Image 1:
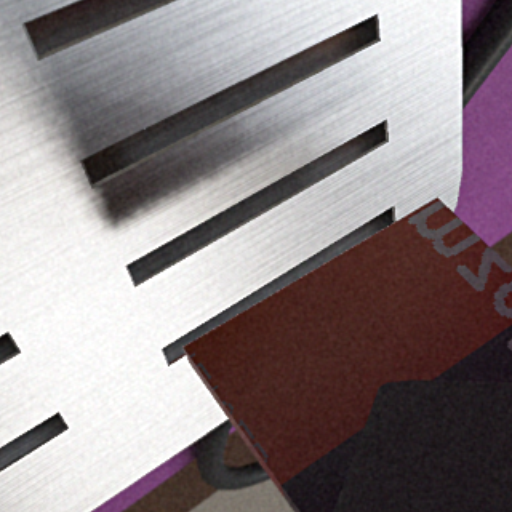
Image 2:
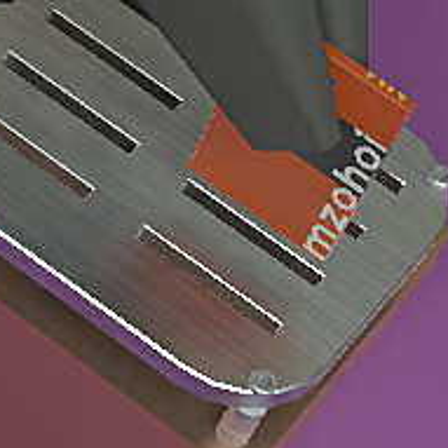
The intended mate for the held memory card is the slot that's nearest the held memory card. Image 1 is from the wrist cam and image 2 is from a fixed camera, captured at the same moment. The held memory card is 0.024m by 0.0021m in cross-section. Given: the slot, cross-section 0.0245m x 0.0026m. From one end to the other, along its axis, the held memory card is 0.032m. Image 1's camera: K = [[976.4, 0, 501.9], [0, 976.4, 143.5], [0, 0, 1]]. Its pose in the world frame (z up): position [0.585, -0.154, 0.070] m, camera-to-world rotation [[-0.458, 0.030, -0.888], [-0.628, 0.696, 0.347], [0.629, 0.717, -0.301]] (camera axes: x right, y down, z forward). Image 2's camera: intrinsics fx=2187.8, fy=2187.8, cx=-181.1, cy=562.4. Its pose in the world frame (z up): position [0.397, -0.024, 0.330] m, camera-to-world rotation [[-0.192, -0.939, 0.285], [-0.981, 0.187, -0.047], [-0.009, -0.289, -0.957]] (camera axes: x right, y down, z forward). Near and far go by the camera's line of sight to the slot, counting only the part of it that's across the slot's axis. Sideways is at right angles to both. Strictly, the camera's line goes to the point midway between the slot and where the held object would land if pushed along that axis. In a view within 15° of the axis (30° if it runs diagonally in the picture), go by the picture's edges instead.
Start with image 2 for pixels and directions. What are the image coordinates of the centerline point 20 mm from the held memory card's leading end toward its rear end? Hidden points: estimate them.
(306, 117)
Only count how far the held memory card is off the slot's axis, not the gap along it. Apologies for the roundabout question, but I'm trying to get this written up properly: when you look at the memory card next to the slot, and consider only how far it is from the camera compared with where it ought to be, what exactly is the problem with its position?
It's too close to the camera
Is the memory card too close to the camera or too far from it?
Too close
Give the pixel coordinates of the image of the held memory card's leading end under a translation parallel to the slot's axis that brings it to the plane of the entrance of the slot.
(241, 242)
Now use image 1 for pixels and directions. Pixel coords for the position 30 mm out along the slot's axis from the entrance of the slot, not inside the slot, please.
(504, 457)
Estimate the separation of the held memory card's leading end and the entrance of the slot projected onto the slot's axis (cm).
0.7 cm
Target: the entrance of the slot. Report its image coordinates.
(268, 198)
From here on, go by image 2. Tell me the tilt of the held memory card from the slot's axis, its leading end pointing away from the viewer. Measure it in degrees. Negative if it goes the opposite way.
-2
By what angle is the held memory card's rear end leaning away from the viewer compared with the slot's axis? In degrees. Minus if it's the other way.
+2
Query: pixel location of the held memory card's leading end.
(257, 211)
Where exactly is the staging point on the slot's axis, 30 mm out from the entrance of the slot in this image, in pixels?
(324, 98)
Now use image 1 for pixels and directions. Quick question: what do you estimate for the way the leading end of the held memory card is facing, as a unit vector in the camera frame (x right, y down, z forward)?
[-0.64, -0.55, 0.54]
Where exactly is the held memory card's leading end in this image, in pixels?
(319, 273)
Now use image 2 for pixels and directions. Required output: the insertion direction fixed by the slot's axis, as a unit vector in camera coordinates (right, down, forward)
[-0.15, 0.47, 0.87]
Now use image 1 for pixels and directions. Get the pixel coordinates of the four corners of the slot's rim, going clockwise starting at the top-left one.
(127, 266), (385, 121), (387, 141), (136, 285)
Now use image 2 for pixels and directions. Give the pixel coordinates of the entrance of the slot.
(251, 232)
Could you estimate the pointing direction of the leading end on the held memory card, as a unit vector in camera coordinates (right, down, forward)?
[-0.16, 0.50, 0.85]
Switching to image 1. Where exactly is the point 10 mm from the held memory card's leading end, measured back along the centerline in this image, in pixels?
(390, 354)
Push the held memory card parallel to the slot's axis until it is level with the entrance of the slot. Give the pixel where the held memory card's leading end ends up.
(271, 219)
